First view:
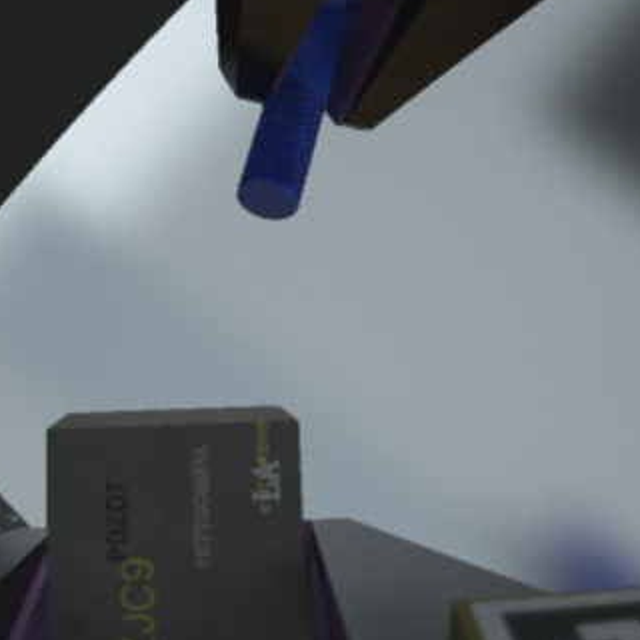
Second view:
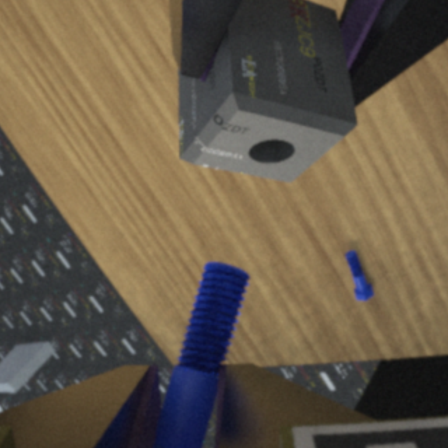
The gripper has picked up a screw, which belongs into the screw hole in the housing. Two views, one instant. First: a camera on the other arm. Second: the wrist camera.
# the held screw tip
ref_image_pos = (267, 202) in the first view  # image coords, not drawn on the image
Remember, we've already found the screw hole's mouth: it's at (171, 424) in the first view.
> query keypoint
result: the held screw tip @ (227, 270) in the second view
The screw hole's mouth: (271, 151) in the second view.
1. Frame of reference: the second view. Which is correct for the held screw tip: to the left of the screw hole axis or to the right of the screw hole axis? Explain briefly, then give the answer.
Leading end at (227, 270), screw hole at (271, 151)
Gap along the axis ≈ 26.3 mm
Pushed straight in, it lands at (220, 133)
Its miss has a component of 49.9 px to the left
Scale that way ≈ 5.39 px/mm
Offset = 49.9 / 5.39 = 9.3 mm
So: left
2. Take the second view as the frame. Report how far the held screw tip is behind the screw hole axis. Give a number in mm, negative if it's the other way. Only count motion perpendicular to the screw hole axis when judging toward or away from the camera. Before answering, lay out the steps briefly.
The second view: leading end at (227, 270), screw hole at (271, 151)
The first view: leading end at (267, 202), screw hole at (171, 424)
Let g be the gap along the axis, d the offset away from the second view's camera, and s the offset to the right in the second view
s ≈ -9.3 mm
In the second view it looks 18.4 mm out along the axis: 0.86 g + 0.51 d + 0.02 s = 18.4
In the first view it looks 26.6 mm out along the axis: 0.99 g - 0.15 d + 0.07 s = 26.6
Solving: g = 26.3 mm, d = -7.9 mm
So: -7.9
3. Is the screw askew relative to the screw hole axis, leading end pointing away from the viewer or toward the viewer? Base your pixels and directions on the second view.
toward
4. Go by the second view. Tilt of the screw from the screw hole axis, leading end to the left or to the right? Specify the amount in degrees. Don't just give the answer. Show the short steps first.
Leading end at (227, 270)
20 mm back along its center line: (193, 388)
If it were straight, that would be at (235, 391)
The difference has a component of 42.1 px to the left
At about 6.4 px/mm, that's 42.1 / 6.4 = 6.6 mm
Its back end leans asin(6.6 / 20) = 19° that way, so its leading end points to the right
So: 19° right
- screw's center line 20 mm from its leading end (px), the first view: (300, 85)
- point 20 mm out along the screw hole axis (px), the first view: (169, 262)
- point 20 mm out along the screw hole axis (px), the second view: (280, 248)
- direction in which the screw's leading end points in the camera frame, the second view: [0.27, -0.93, 0.25]
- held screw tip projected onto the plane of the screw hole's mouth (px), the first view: (275, 417)
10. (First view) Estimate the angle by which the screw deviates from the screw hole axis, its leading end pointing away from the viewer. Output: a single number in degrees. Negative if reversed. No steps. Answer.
-12
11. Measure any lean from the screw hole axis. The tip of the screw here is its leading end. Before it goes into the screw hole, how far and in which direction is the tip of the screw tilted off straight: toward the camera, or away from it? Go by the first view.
12° toward the camera
